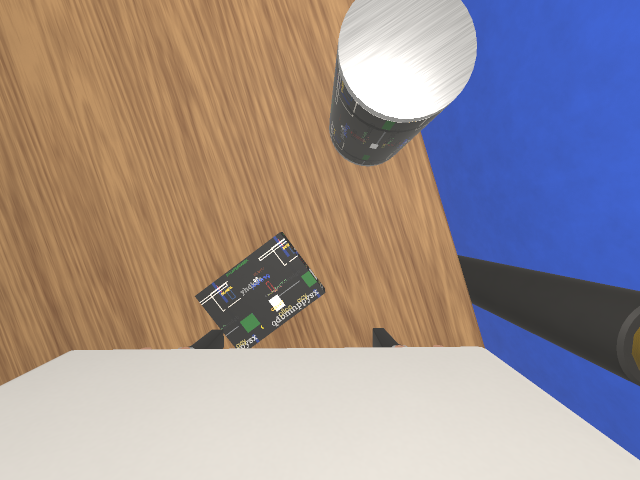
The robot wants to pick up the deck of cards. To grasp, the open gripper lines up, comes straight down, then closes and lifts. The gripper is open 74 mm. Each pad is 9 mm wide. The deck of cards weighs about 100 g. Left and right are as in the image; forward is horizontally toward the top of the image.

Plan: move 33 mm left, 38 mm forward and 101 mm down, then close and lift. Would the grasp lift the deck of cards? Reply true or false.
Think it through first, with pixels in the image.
Open fingertips: (227, 246) and (311, 246)
Their height above the table: 24 mm
Way in: clear.
Between the pads: nothing. They close 5 mm short of it.
Answer: false

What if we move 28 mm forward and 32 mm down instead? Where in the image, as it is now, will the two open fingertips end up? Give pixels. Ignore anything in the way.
(241, 271) and (361, 270)

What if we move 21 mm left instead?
(180, 338) and (329, 337)

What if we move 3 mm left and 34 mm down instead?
(238, 315) and (356, 314)

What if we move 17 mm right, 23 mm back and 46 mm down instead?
(273, 341) and (382, 340)
